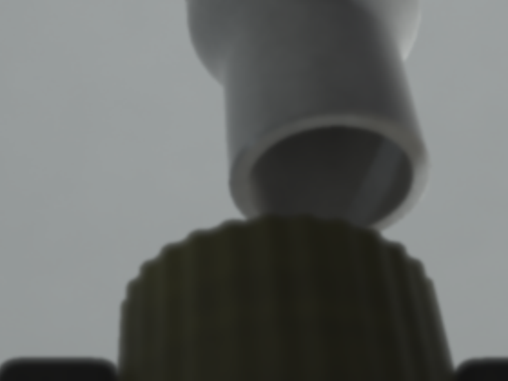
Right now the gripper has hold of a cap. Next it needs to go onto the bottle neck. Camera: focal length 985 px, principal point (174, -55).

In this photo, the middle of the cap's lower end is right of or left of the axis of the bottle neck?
left
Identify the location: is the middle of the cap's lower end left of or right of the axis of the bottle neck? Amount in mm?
left, 4.8 mm
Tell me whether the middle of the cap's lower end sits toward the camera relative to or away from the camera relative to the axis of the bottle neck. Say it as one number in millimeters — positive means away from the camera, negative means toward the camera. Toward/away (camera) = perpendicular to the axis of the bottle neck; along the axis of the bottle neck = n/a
0.1
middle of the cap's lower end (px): (277, 314)
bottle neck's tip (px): (330, 183)
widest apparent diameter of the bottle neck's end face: 203 px
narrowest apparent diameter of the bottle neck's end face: 133 px
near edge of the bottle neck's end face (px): (323, 112)
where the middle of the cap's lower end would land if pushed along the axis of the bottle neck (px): (265, 190)
